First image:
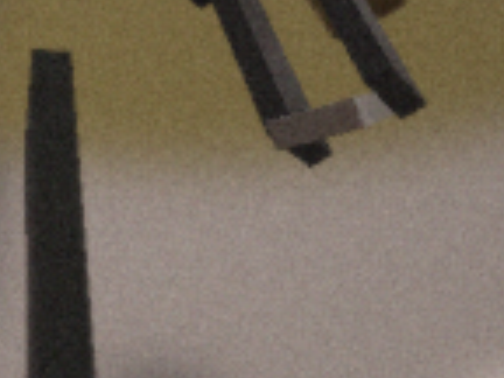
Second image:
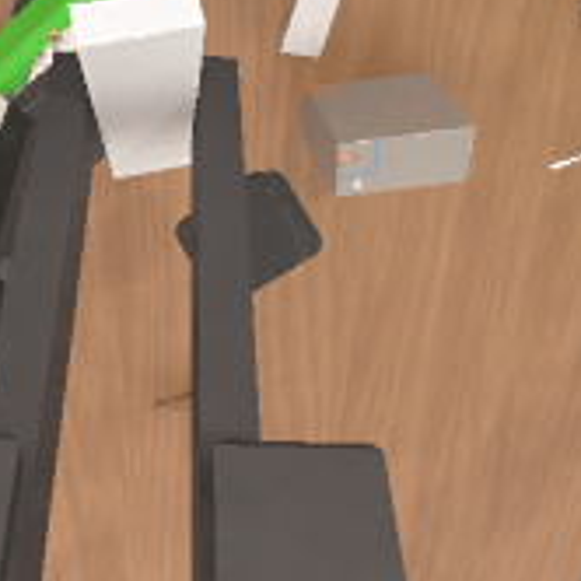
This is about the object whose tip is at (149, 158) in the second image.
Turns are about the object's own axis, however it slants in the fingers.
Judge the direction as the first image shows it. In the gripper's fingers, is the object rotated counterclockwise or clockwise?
clockwise

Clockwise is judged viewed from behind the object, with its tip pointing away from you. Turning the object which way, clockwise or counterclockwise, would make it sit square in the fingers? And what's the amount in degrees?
clockwise, 13°

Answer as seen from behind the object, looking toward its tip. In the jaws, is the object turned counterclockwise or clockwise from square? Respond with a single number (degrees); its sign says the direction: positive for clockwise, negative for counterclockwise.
-13

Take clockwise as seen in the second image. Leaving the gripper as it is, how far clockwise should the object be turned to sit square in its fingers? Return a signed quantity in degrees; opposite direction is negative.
+13
